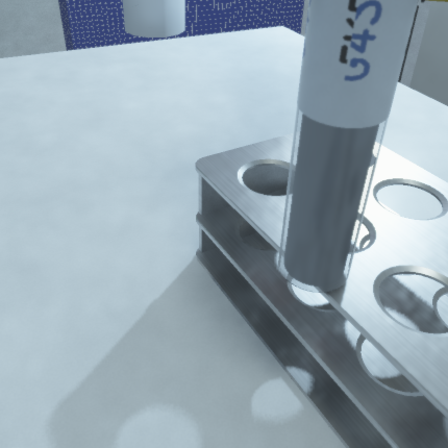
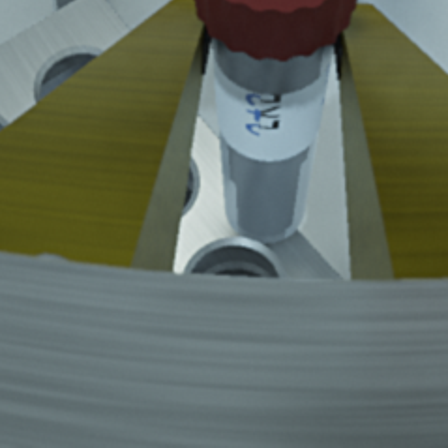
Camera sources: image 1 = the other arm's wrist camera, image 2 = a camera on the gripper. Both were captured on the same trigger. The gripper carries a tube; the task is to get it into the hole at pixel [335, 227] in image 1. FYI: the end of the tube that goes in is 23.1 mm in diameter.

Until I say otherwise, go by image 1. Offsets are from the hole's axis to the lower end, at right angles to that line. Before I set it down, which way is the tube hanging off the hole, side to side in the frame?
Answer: Left
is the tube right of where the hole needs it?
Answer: no
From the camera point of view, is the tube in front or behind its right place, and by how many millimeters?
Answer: In front, 24.9 mm
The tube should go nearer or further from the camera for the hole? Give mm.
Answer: Further, 24.9 mm.
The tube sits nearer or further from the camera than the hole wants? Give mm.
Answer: Nearer, 24.9 mm.
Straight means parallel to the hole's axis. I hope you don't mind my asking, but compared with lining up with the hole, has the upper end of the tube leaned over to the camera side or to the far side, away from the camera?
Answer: Camera side
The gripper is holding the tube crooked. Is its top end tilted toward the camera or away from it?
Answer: toward
